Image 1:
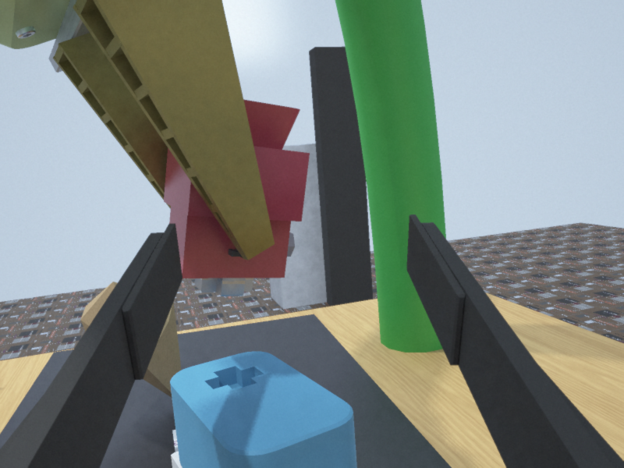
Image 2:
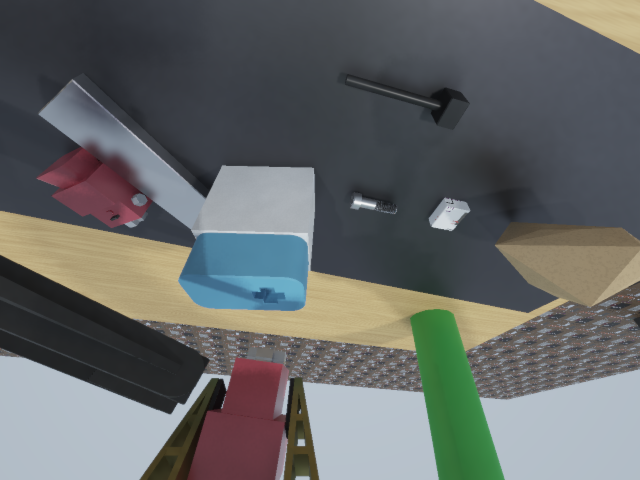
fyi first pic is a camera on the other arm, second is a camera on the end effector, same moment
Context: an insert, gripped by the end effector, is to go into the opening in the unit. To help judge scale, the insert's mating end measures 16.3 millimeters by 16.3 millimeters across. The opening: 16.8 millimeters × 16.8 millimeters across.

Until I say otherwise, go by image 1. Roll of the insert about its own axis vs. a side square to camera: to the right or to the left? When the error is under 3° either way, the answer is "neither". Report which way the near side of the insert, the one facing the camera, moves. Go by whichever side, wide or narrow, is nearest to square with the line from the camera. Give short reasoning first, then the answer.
Across its tip, its midline runs from (198, 289) to (246, 288)
Square to the camera, that would run from (197, 286) to (248, 291)
So it's rolled about 20° to the right
Answer: right
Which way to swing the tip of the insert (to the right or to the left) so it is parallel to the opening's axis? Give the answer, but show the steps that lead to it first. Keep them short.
Tip at (223, 289)
10 mm back along its center line: (226, 257)
If it were straight, that would be at (220, 257)
The difference has a component of 6.3 px to the right
At about 3.3 px/mm, that's 6.3 / 3.3 = 1.9 mm
Its tail end leans asin(1.9 / 10) = 11° that way, so its tip points to the left
Answer: right
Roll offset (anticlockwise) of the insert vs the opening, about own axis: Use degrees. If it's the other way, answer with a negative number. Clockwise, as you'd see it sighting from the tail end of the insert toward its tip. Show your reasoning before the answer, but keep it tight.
Across its tip, its midline runs from (198, 289) to (246, 288)
Matched to the opening, that would run from (199, 289) to (246, 288)
So it's rolled about 2° clockwise
Answer: -2
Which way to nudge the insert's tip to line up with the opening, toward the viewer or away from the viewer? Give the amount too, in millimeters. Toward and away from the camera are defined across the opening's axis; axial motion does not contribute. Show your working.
Image 1: tip at (223, 289), opening at (234, 377)
Image 2: tip at (268, 350), opening at (269, 295)
Let g be the gap along the axis, d the offset away from image 1's camera, and s the offset to the right in image 1
s ≈ -0.7 mm
In image 1 it looks 26.8 mm out along the axis: 0.92 g + 0.39 d = 26.8
In image 2 it looks 4.3 mm across the axis (right is positive): 0.99 d - 0.11 s = 4.3
Solving: g = 27.3 mm, d = 4.3 mm
Answer: toward, 4.3 mm
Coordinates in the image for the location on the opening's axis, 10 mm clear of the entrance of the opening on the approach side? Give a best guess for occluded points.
(231, 346)
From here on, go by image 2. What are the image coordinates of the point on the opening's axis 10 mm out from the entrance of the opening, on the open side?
(265, 313)
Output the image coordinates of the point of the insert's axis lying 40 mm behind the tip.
(244, 462)
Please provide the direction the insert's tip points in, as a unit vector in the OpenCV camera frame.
[0.12, -0.85, 0.51]
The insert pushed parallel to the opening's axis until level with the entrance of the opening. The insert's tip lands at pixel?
(277, 296)
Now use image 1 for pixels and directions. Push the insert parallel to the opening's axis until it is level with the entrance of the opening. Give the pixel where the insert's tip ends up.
(231, 372)
